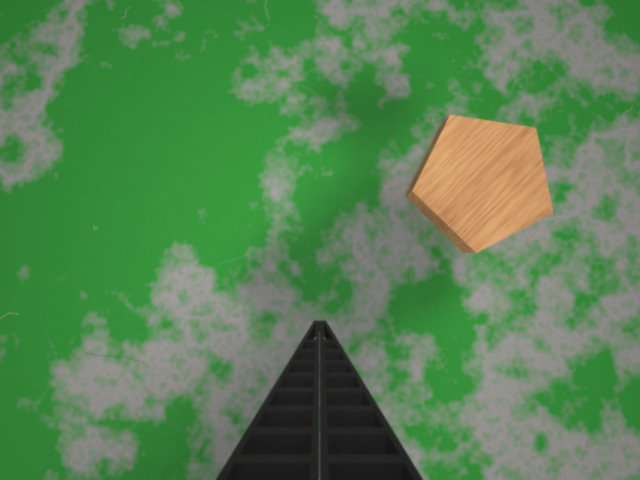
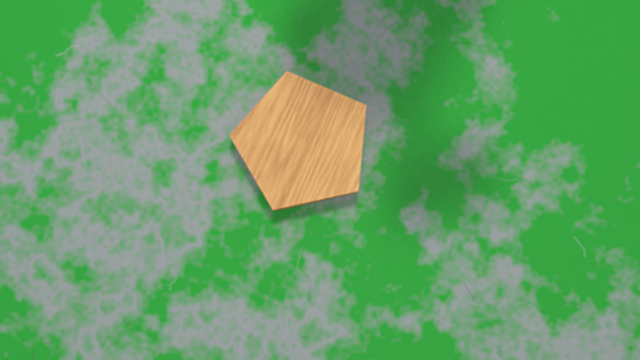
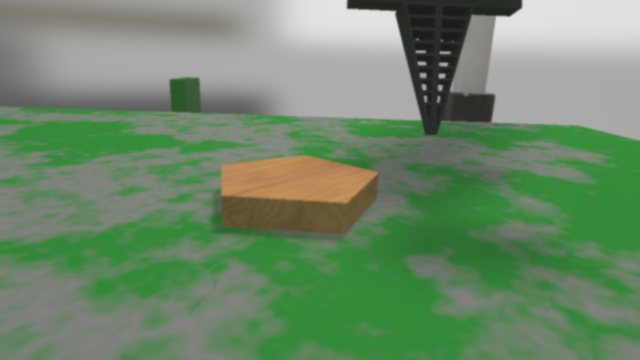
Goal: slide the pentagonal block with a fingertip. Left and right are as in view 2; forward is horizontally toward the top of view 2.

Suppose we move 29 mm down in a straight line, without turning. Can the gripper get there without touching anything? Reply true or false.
false
